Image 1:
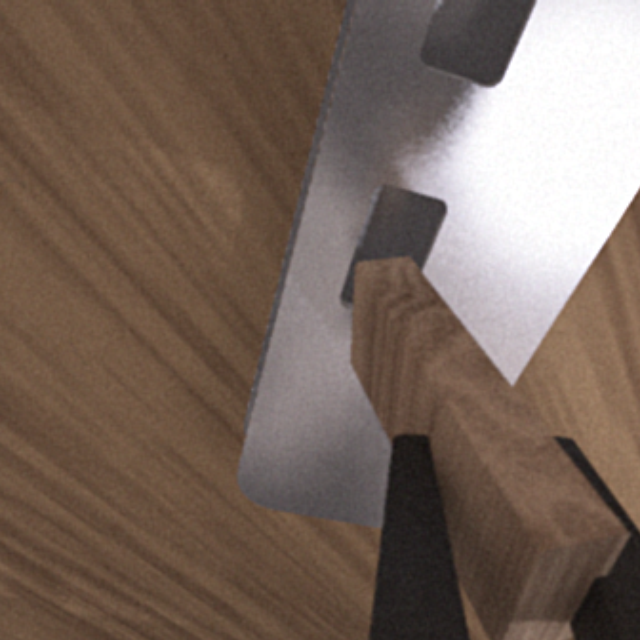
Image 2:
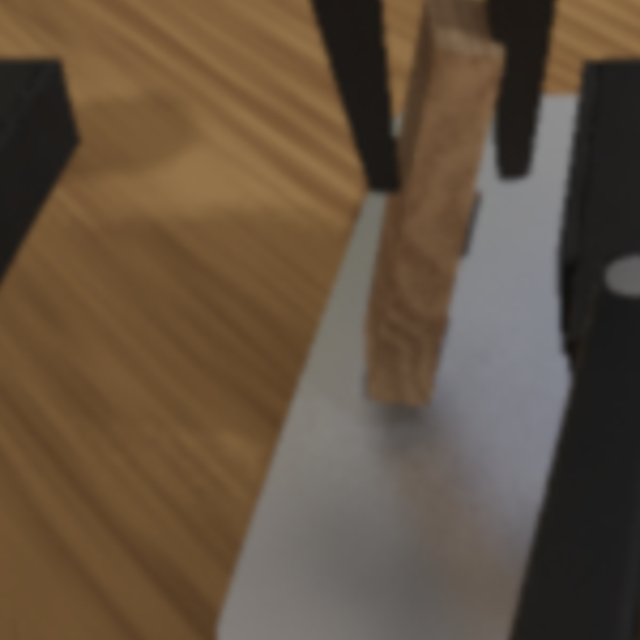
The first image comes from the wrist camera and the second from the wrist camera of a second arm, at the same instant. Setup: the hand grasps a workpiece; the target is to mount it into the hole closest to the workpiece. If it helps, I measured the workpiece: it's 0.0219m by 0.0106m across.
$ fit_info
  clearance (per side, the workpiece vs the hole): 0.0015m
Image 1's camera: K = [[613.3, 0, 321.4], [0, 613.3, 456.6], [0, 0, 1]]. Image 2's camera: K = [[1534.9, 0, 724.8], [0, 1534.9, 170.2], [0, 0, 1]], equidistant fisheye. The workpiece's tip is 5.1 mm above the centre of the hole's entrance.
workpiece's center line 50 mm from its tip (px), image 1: (498, 504)
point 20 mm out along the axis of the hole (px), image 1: (400, 317)
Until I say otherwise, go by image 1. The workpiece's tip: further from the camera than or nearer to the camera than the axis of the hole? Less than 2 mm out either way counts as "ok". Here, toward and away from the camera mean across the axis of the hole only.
further
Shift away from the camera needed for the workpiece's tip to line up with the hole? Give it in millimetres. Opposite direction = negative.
-8.3
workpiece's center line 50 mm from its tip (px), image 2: (445, 110)
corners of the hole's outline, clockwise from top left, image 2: (381, 311), (452, 314), (430, 401), (354, 398)
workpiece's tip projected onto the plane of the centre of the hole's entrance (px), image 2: (398, 387)
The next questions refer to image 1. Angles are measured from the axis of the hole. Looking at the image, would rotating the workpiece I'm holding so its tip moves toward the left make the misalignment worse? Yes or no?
Yes
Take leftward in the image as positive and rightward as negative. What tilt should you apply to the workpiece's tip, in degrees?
-14.7°
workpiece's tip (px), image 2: (395, 364)
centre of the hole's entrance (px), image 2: (405, 355)
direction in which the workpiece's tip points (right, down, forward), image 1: [-0.25, -0.67, 0.70]
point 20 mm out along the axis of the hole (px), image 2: (393, 264)
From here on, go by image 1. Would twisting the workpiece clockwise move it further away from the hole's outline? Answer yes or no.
No
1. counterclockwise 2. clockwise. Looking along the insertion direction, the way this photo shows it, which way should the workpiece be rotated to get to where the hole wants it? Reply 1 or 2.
2
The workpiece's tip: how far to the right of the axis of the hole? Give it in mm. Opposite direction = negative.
-3.5
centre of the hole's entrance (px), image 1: (390, 257)
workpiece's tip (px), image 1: (379, 313)
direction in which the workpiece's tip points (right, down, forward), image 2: [-0.26, 0.86, 0.44]
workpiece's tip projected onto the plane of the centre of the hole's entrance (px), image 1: (377, 299)
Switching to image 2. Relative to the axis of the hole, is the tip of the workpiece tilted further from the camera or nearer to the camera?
nearer
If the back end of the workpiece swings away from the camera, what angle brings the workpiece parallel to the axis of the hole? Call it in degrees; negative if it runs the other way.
-1.6
